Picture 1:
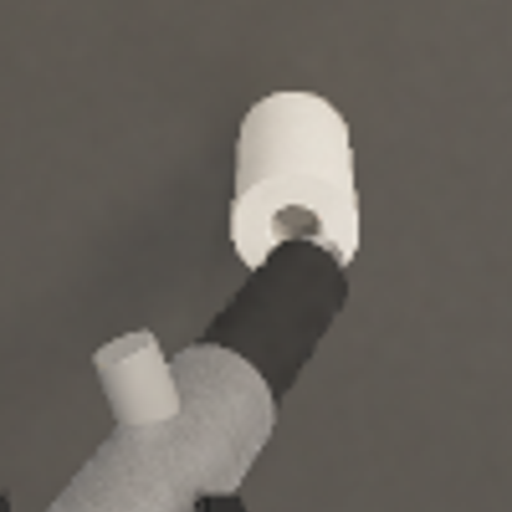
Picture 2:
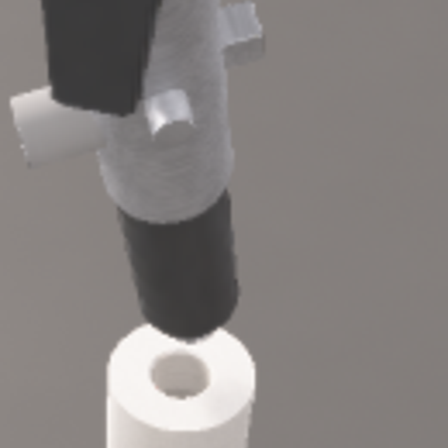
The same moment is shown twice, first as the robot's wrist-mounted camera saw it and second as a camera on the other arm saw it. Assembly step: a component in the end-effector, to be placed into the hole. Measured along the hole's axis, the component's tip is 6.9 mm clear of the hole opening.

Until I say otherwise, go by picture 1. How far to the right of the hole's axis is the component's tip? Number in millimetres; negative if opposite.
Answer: +3.8

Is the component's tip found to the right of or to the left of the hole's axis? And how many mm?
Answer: Right, 3.8 mm

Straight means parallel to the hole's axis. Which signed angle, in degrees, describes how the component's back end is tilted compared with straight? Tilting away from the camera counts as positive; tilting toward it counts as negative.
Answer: -5°

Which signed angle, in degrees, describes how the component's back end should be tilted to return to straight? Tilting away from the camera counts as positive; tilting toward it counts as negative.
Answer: +5°

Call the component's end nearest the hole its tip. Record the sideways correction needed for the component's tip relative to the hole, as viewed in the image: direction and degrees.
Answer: Left, 19°

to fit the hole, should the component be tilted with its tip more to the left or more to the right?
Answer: left
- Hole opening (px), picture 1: (295,229)
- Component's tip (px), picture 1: (320,257)
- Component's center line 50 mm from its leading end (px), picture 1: (185,445)
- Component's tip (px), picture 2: (192,318)
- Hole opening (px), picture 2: (181,373)
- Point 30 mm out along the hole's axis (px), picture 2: (195,208)
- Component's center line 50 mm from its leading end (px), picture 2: (159,115)
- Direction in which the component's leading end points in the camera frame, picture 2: [0.14, 0.31, 0.94]
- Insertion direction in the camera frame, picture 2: [0.01, 0.59, 0.81]
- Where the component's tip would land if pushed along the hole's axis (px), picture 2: (189,353)
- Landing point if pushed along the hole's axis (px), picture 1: (319,233)

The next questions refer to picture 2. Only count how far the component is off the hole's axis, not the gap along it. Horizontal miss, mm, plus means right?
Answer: 0.8 mm

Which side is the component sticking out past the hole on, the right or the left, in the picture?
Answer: right
